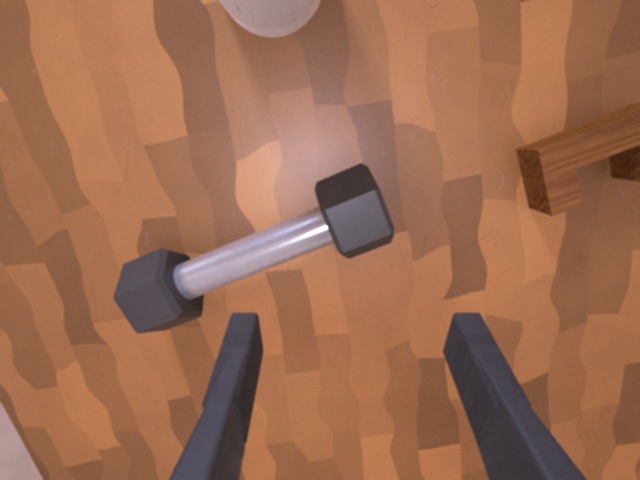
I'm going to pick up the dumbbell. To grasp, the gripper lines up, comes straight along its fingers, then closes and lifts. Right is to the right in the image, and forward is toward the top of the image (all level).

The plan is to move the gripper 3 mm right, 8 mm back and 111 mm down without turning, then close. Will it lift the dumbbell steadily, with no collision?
No

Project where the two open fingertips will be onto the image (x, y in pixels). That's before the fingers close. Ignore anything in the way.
(297, 249) and (390, 249)

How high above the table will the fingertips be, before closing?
10 mm

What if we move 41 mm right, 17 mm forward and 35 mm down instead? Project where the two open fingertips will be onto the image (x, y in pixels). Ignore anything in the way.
(372, 251) and (520, 251)

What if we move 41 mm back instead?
(267, 428) and (434, 429)

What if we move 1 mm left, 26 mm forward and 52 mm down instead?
(277, 221) and (411, 220)

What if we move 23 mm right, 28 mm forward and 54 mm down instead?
(329, 216) and (462, 215)
